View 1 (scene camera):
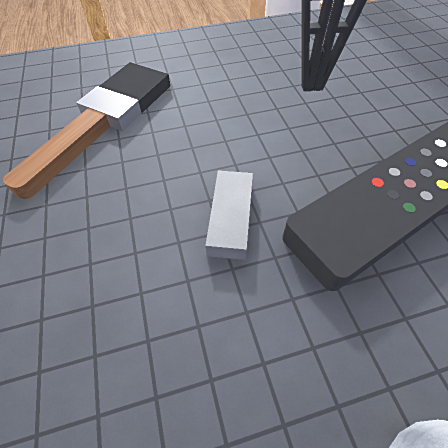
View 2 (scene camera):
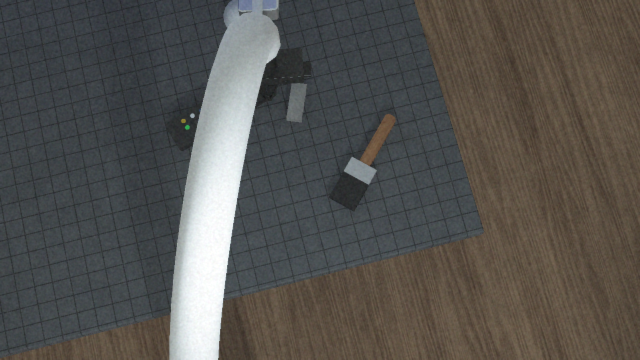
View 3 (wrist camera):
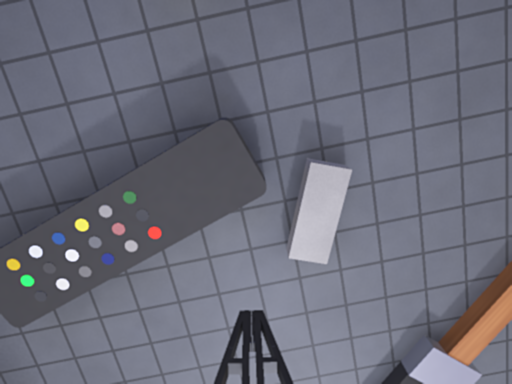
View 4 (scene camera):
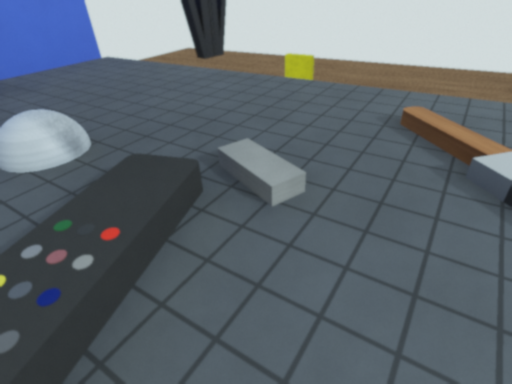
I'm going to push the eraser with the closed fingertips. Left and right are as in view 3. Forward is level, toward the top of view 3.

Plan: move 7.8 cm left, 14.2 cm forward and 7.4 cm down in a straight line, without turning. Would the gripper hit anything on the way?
No.
